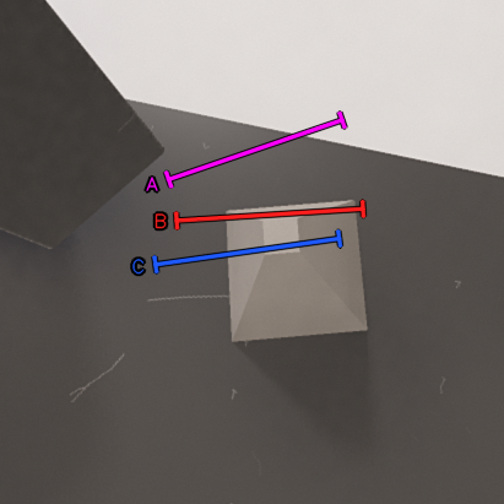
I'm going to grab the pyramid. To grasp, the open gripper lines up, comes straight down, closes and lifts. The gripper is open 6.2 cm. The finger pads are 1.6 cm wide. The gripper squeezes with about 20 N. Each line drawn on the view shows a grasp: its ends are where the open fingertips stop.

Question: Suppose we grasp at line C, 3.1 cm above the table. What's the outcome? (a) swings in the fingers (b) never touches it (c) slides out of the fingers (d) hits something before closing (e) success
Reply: e
